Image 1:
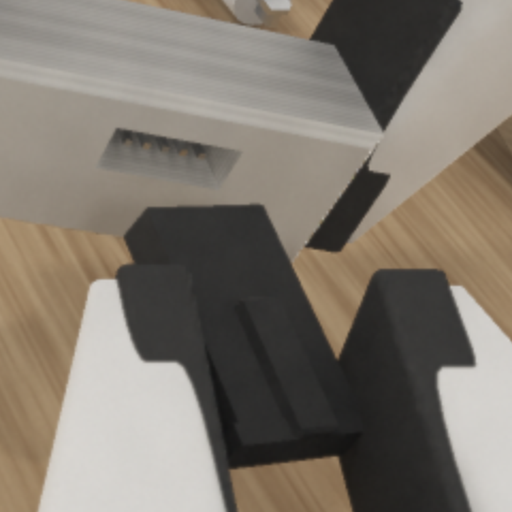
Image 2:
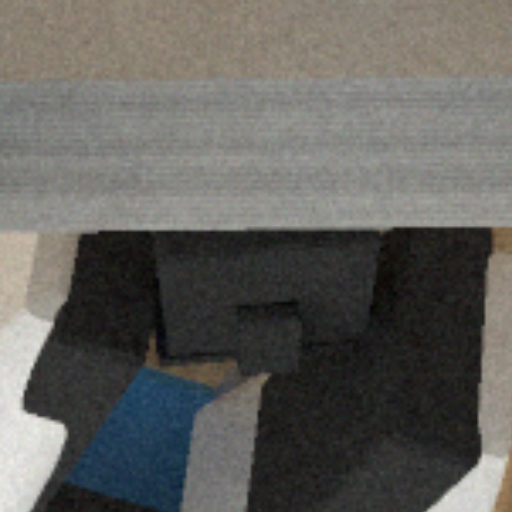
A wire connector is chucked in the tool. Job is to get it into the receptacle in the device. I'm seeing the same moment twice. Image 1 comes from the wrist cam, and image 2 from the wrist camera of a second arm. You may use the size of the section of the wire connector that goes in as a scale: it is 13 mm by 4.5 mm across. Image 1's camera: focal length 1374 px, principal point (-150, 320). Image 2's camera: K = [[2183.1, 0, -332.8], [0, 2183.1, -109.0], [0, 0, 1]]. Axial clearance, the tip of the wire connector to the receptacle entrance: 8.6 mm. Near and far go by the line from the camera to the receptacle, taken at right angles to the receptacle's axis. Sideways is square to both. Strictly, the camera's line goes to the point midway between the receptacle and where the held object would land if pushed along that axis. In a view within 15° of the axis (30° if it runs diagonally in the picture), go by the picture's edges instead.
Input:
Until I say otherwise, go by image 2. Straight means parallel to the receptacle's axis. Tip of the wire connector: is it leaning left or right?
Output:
Left.
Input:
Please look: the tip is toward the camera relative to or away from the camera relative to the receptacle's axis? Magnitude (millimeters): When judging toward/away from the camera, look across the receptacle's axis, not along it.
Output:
0.2 mm toward
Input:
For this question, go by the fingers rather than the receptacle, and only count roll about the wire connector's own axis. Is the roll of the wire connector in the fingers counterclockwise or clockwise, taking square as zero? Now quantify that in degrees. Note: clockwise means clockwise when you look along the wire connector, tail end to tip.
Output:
19 degrees clockwise
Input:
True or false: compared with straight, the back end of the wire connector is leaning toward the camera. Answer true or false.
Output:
false
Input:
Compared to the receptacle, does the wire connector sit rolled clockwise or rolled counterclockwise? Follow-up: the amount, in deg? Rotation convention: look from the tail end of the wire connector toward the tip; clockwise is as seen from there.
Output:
0 degrees
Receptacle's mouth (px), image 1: (169, 159)
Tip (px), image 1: (192, 218)
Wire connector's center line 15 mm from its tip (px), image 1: (255, 359)
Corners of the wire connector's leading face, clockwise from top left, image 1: (145, 205), (262, 202), (236, 229), (121, 234)
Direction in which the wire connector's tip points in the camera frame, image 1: [-0.25, -0.85, 0.46]
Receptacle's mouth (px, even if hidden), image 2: (295, 135)
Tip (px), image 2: (262, 215)
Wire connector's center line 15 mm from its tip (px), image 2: (261, 286)
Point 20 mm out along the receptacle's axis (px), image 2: (225, 303)
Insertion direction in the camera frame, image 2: [0.00, -0.62, -0.78]
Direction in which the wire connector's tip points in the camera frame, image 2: [-0.23, -0.44, -0.87]
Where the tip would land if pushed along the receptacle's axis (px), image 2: (294, 138)
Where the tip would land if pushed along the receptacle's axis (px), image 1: (169, 158)
